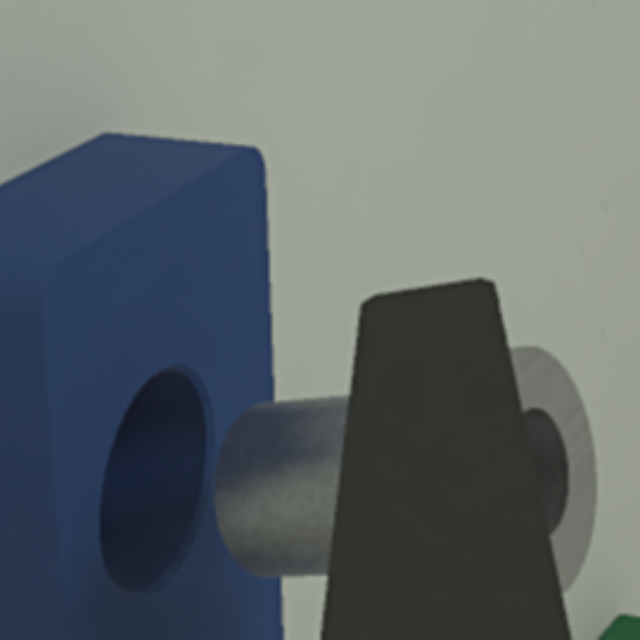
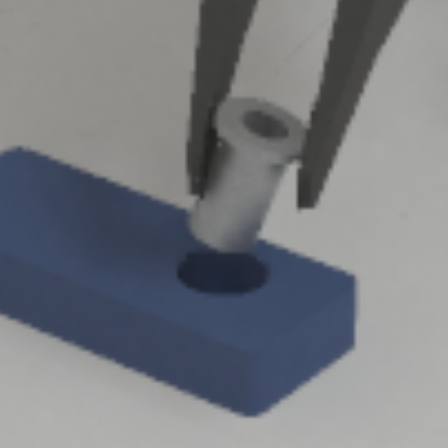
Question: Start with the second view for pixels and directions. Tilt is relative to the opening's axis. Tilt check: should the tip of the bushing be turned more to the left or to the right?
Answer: right
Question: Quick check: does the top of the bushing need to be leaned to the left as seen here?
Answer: Yes.
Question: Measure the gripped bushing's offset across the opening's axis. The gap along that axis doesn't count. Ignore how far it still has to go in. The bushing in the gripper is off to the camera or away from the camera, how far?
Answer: To the camera, 1 mm.
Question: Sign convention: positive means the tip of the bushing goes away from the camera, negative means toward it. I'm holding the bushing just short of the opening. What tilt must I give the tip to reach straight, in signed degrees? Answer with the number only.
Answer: -3
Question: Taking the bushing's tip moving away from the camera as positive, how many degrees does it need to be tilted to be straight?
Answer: -3°
